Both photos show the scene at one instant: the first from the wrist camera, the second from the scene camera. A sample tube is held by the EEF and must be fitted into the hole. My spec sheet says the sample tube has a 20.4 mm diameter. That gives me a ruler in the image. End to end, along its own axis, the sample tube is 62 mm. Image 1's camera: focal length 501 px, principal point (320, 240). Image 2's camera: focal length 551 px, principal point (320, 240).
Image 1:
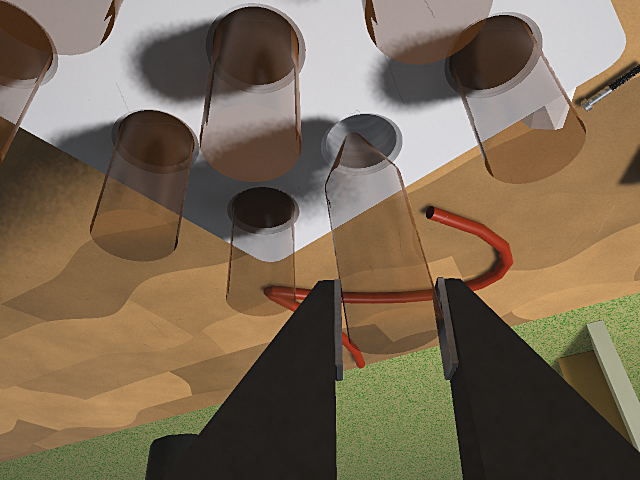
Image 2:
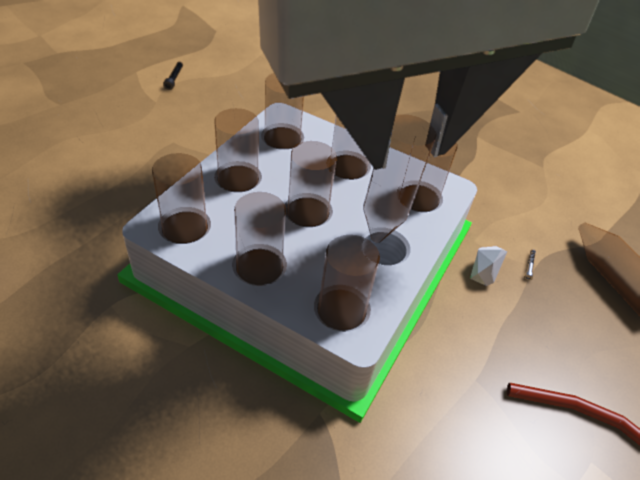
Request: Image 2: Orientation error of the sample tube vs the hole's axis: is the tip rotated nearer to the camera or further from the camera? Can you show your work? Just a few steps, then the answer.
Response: If it were straight, the sample tube would be seen about 44° from end-on
It's seen about 46° from end-on
Its back end leans 46 - 44 = 2° further from the camera, so its tip points nearer to the camera
Final answer: Nearer
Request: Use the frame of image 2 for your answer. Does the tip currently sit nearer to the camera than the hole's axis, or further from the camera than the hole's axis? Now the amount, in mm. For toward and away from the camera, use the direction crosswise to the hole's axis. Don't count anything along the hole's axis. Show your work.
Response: Image 2: tip at (376, 239), hole at (385, 246)
Image 1: tip at (352, 139), hole at (361, 146)
Let g be the gap along the axis, d the offset away from image 2's camera, and s the offset to the right in image 2
s ≈ -4.6 mm
In image 2 it looks 2.2 mm out along the axis: 0.69 g + 0.73 d + 0.01 s = 2.2
In image 1 it looks -2.3 mm out along the axis: 0.67 g - 0.54 d + 0.5 s = -2.3
Solving: g = 1.4 mm, d = 1.7 mm
Final answer: 1.7 mm further
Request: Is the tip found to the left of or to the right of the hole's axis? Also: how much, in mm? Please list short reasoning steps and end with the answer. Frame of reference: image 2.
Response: Tip at (376, 239), hole at (385, 246)
Gap along the axis ≈ 1.5 mm
Pushed straight in, it lands at (376, 241)
Its miss has a component of 9.9 px to the left
Scale that way ≈ 2.15 px/mm
Offset = 9.9 / 2.15 = 4.6 mm
Final answer: 4.6 mm left
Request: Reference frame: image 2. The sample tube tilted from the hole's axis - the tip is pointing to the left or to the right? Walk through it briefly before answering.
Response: Tip at (376, 239)
50 mm back along its center line: (403, 153)
If it were straight, that would be at (396, 155)
The difference has a component of 5.9 px to the right
At about 2.5 px/mm, that's 5.9 / 2.5 = 2.4 mm
Its back end leans asin(2.4 / 50) = 3° that way, so its tip points to the left
Final answer: Left
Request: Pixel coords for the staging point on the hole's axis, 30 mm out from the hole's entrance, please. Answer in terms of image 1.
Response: (373, 224)
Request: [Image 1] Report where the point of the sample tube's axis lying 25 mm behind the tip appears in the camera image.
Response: (367, 203)
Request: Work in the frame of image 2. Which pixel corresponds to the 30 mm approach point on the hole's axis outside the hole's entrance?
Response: (397, 199)
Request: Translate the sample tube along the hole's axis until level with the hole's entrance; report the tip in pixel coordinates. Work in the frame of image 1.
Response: (352, 136)
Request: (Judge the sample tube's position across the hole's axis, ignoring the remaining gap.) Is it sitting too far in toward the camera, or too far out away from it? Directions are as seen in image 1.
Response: Too far in toward the camera
